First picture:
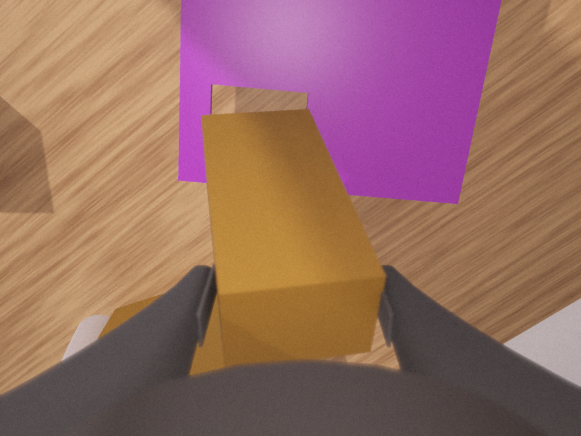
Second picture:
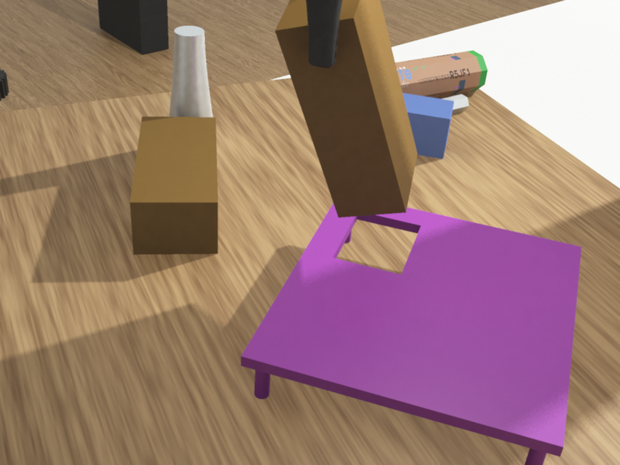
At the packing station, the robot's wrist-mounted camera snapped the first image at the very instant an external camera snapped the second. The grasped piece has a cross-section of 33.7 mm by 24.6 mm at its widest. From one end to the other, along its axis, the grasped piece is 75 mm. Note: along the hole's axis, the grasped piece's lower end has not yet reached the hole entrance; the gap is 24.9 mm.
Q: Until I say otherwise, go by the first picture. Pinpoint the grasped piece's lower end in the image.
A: [256, 146]
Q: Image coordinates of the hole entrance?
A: [257, 124]
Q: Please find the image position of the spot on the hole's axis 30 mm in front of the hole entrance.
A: [252, 142]
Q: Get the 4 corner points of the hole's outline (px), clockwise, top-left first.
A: [211, 84], [308, 92], [301, 163], [208, 155]
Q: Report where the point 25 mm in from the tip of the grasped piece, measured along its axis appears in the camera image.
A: [267, 190]
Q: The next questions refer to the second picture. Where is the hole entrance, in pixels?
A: [378, 241]
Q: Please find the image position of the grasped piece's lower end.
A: [378, 184]
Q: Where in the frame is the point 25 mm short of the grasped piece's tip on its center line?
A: [362, 129]
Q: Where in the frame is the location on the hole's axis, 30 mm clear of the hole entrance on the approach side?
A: [387, 172]
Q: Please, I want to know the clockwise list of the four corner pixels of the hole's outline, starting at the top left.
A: [358, 211], [421, 225], [401, 274], [332, 257]
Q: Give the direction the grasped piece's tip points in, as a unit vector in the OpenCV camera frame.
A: [0.28, 0.74, 0.62]
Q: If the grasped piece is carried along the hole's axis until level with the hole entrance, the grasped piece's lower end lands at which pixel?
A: [371, 241]
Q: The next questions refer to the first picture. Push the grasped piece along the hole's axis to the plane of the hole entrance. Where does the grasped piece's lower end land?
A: [259, 131]
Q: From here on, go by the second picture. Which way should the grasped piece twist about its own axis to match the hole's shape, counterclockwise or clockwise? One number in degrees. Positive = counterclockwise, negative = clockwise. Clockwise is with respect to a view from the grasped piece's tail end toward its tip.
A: -5
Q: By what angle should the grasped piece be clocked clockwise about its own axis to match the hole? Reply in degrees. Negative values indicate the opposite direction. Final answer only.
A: 5
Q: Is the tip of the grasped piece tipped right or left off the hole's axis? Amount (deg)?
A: 19 degrees right
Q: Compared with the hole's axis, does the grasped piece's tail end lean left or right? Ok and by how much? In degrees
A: 19 degrees left
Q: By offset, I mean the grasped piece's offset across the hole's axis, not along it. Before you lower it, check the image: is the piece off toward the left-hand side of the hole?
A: Yes
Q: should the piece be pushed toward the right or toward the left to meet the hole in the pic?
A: toward the right
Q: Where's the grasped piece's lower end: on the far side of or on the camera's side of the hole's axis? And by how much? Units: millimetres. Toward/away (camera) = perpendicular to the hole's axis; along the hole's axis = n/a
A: 0.6 mm to the camera's side
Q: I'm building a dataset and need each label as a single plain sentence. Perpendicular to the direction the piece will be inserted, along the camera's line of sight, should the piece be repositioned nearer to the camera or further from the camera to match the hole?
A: It should be repositioned further from the camera.
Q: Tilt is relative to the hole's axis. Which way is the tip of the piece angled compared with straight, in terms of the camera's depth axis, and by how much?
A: Away from the camera, 9°
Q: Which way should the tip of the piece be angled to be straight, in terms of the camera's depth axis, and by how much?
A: Toward the camera, 9°
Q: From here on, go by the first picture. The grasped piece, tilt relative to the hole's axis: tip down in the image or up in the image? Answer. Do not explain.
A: up
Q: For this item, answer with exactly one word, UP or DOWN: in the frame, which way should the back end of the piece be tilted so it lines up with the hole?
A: UP
